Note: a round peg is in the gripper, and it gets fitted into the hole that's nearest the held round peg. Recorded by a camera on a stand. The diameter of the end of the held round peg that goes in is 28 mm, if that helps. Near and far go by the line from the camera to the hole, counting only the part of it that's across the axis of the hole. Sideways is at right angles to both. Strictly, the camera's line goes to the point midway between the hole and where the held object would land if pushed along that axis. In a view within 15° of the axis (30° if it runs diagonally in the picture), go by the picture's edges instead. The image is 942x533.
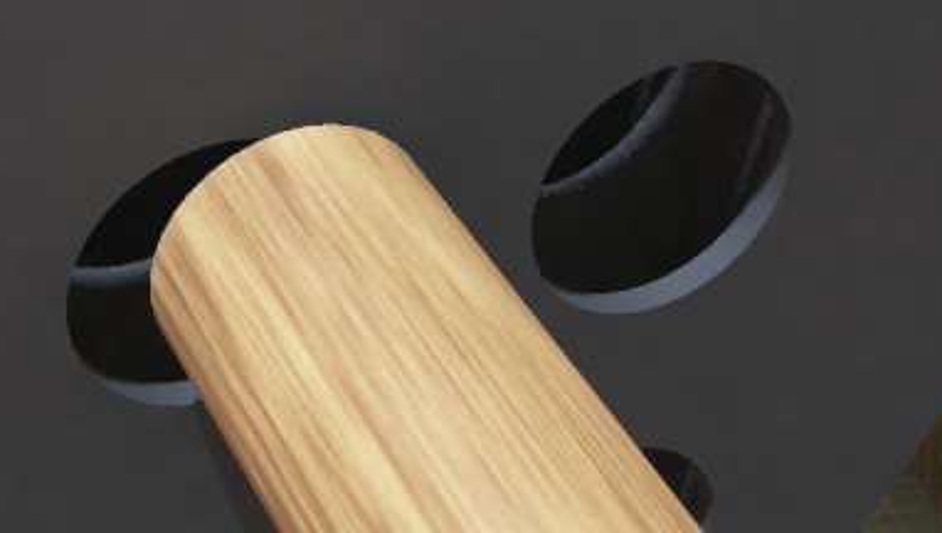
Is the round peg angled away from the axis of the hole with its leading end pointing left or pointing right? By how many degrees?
Right, 1°
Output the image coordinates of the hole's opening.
(217, 275)
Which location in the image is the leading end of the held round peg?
(283, 239)
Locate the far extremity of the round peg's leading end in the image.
(333, 314)
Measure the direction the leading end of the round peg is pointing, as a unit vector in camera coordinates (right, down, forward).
[-0.36, -0.49, 0.80]
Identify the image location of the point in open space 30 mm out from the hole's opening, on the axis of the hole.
(356, 483)
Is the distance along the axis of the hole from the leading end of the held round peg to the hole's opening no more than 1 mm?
Yes
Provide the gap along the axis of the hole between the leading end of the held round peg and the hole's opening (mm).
0 mm
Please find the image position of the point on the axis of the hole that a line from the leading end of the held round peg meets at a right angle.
(219, 278)
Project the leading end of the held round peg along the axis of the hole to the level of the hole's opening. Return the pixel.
(281, 237)
